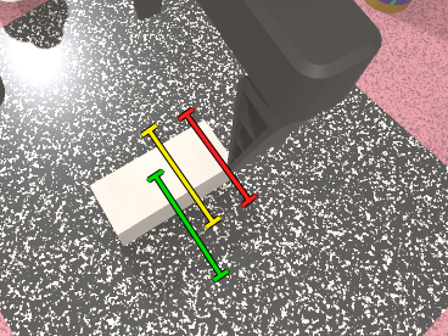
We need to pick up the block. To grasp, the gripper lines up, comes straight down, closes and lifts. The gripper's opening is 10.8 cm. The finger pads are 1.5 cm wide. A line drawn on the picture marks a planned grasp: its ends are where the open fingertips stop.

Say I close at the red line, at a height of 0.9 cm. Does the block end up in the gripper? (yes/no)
yes
